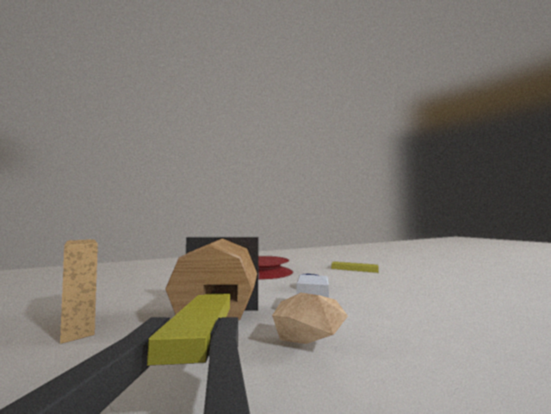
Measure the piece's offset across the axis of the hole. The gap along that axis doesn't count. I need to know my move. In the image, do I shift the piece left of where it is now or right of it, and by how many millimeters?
Right of it, 2.7 mm
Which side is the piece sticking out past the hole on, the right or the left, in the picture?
left
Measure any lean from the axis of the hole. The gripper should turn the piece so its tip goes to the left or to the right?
So the tip goes to the right.
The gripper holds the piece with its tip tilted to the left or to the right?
The tip is tilted to the left.
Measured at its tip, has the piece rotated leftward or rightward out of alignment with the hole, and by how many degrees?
Leftward, 3°
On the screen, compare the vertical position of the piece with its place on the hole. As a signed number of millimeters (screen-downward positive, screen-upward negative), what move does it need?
-2.8 mm
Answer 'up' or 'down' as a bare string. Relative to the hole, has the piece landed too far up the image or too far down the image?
down
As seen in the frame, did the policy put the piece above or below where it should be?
Below
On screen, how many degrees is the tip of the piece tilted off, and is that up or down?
6°, down
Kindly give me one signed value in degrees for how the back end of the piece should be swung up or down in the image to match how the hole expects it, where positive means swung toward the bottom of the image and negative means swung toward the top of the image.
+6°
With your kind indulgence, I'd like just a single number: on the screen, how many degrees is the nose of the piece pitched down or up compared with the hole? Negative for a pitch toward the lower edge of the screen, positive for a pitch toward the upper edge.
-6°
